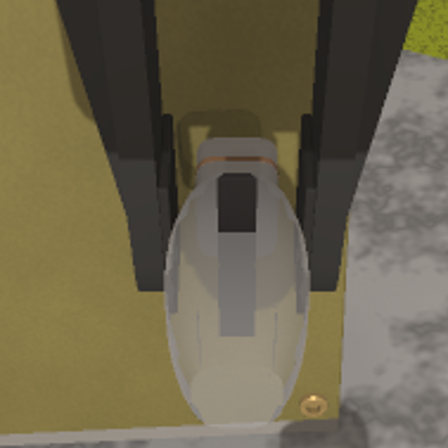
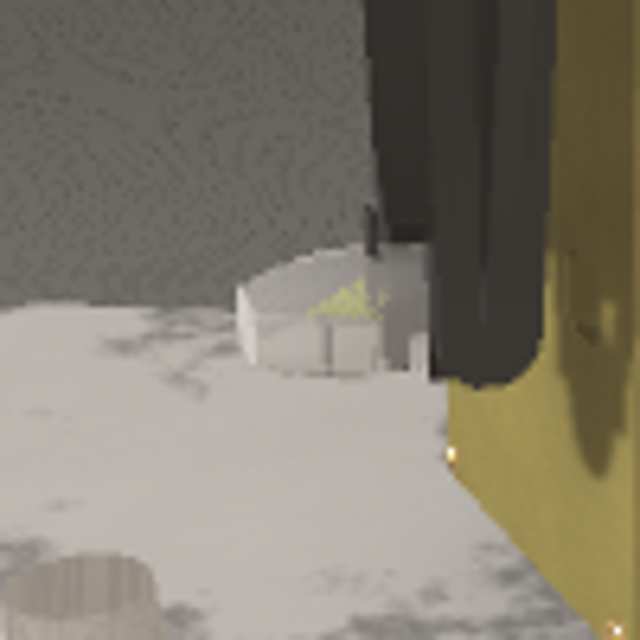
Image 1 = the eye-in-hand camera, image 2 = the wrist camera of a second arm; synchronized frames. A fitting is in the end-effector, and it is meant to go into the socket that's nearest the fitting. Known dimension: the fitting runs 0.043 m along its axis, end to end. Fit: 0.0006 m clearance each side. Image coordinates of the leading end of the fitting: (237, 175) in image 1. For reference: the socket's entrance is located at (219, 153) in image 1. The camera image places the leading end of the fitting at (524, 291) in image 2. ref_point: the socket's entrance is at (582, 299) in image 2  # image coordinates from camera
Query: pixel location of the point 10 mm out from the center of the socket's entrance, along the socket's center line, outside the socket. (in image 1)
(219, 195)

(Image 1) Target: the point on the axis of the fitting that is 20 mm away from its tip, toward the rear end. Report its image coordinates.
(237, 270)

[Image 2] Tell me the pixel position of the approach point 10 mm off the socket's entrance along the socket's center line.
(523, 306)

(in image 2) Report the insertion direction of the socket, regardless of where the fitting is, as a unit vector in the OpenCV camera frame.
[0.88, -0.16, 0.45]

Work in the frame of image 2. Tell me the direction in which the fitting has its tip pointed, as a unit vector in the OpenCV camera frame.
[0.88, -0.16, 0.45]

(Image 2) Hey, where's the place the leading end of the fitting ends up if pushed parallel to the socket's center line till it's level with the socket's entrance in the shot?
(589, 282)

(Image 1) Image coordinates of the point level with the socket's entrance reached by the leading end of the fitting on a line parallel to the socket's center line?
(237, 129)

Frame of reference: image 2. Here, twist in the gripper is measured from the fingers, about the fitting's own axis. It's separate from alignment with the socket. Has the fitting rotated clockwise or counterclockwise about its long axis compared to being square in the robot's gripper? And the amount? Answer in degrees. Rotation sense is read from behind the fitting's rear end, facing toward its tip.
0 degrees

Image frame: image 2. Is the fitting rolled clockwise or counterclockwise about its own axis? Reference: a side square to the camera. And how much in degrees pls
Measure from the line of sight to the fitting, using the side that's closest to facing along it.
Unclear from this view: somewhere between 55 degrees clockwise and 14 degrees clockwise. A closer look or another angle would help.

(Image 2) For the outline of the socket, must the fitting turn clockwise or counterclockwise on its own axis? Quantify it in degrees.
4 degrees counterclockwise

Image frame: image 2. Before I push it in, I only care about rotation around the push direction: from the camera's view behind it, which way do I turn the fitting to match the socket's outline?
Counterclockwise

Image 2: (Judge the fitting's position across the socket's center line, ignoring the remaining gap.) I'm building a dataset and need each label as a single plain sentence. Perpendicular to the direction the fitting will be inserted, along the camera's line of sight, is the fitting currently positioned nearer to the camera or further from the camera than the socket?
It is positioned nearer to the camera.

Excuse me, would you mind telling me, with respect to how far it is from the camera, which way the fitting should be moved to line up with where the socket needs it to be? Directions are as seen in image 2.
Farther from the camera

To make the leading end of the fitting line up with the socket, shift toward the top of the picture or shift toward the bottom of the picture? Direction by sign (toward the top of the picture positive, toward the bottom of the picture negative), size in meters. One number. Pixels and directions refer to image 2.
-0.0024

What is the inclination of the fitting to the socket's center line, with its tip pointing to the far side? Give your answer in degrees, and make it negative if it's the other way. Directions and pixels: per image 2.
0
